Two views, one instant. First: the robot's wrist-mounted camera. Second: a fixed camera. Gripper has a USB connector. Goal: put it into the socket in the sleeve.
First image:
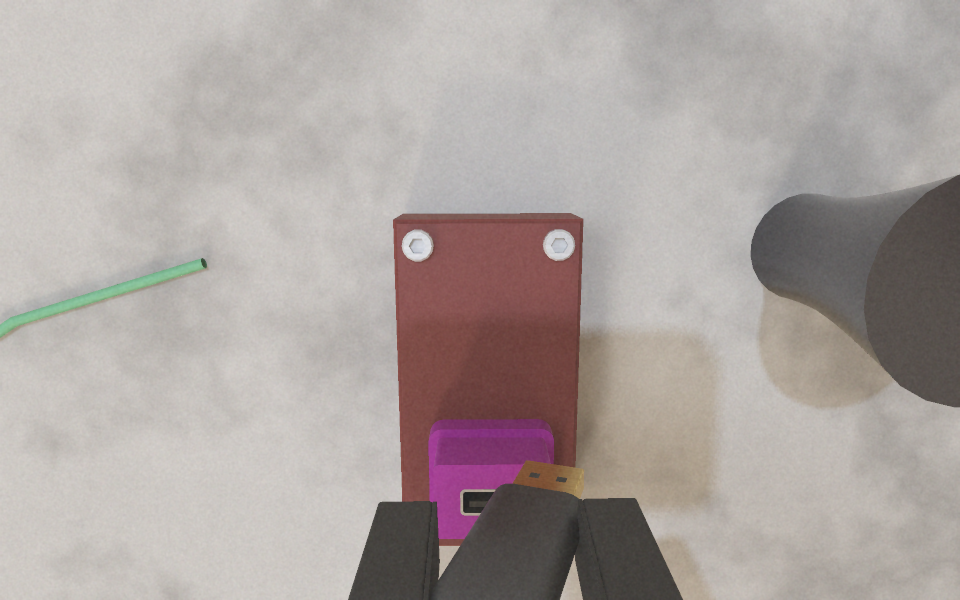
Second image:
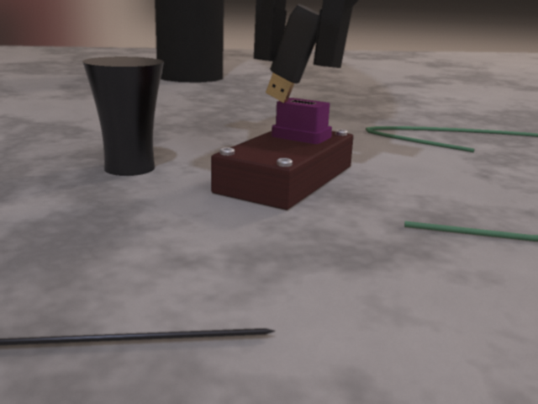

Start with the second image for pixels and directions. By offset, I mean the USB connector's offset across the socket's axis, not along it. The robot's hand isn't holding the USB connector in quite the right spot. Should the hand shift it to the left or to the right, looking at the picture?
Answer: It should shift it to the right.
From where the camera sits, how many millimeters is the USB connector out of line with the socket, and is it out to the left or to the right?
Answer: 14 mm, to the left
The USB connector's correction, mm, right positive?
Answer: 14 mm
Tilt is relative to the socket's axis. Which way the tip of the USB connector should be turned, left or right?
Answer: It should be turned to the right.
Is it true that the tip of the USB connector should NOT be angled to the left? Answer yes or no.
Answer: yes
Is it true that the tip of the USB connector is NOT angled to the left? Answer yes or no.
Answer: no
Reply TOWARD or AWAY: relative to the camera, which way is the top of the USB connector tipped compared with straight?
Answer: TOWARD
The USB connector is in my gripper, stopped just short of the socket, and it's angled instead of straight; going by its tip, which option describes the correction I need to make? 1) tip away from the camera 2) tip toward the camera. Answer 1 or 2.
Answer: 2
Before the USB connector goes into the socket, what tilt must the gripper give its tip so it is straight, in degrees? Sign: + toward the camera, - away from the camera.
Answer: +8°
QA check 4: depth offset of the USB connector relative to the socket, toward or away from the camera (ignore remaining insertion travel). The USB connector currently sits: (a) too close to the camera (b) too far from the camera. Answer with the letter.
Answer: a
